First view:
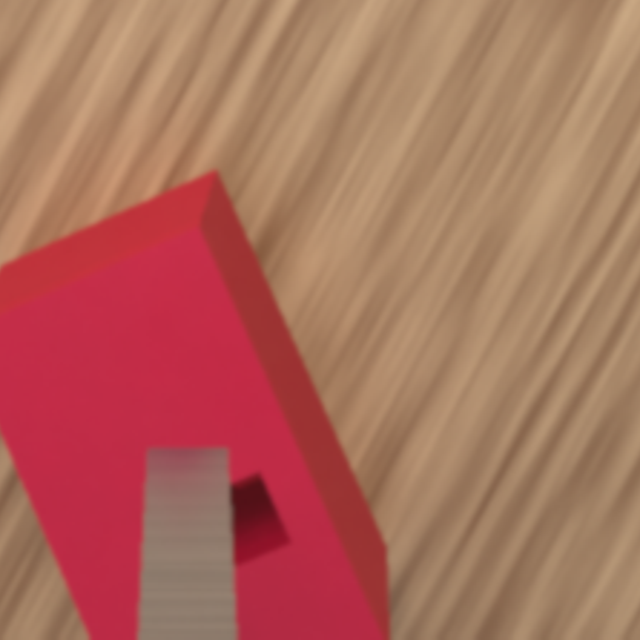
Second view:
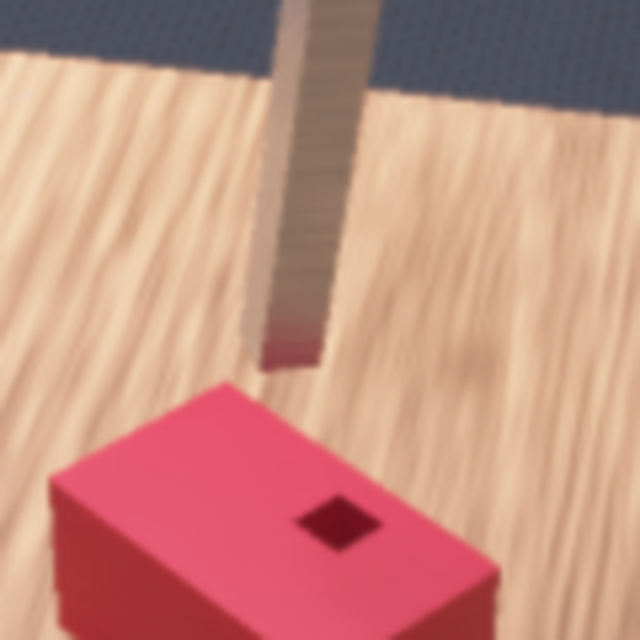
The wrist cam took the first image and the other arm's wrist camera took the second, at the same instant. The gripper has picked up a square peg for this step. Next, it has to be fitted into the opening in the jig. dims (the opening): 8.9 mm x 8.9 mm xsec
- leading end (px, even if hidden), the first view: (187, 485)
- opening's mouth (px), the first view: (241, 521)
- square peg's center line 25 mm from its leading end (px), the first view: (187, 612)
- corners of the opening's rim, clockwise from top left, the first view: (191, 500), (259, 471), (291, 543), (223, 572)
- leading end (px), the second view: (279, 352)
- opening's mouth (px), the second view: (338, 523)
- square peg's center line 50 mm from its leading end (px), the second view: (330, 9)
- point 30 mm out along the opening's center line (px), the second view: (345, 337)
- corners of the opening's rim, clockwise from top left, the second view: (290, 521), (339, 492), (386, 524), (337, 554)
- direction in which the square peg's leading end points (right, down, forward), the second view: [-0.11, 0.70, 0.70]
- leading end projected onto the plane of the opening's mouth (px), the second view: (277, 473)
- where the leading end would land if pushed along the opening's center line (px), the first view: (203, 413)
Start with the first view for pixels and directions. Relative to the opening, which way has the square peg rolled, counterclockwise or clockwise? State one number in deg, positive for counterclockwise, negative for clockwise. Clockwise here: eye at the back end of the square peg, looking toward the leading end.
-25
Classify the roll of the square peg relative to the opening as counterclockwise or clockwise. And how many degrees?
clockwise, 25°
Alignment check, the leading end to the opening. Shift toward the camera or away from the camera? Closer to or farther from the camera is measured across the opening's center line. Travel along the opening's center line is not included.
away
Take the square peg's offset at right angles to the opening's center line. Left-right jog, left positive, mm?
-6.7 mm
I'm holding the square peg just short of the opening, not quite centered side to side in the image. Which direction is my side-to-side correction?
Rightward.
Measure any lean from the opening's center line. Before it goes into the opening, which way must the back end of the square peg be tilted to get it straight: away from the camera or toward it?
The back end must be tilted 2° toward the camera.
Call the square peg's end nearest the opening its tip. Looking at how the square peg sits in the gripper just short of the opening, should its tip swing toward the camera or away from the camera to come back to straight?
Its tip should swing 2° away from the camera.
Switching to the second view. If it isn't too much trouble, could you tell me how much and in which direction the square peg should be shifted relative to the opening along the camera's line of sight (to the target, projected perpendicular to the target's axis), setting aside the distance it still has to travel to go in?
10.1 mm toward the camera
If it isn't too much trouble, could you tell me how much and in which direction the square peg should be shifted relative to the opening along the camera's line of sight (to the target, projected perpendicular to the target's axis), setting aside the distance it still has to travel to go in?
10.1 mm toward the camera
